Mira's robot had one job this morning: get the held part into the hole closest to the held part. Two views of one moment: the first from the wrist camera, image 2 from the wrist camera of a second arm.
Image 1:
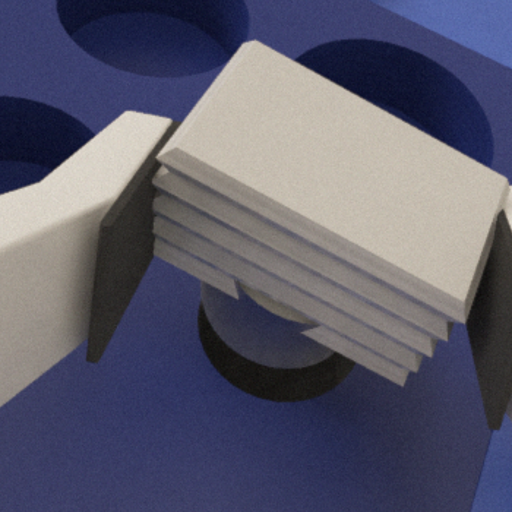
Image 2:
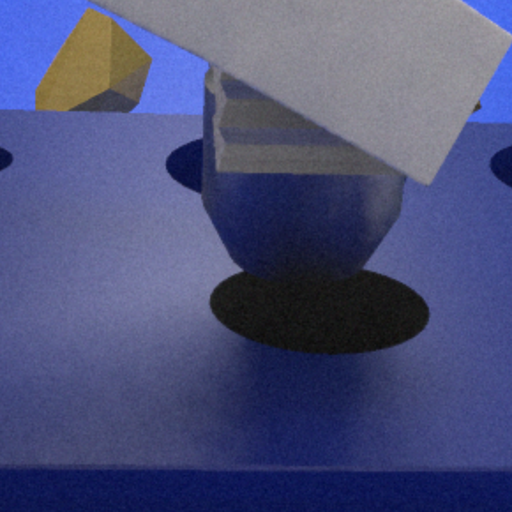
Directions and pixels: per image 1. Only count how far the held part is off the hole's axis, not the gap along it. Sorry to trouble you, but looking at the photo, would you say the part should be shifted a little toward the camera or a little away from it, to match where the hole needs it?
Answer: away
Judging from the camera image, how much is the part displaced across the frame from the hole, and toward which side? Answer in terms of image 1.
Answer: 3 mm toward the left
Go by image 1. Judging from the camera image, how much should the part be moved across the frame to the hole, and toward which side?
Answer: 3 mm toward the right
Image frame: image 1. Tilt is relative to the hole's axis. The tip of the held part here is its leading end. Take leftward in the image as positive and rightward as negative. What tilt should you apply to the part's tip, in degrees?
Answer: -4°
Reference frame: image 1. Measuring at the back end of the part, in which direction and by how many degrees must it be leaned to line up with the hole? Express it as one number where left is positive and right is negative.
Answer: +4°
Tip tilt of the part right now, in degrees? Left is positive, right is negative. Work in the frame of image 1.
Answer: +4°
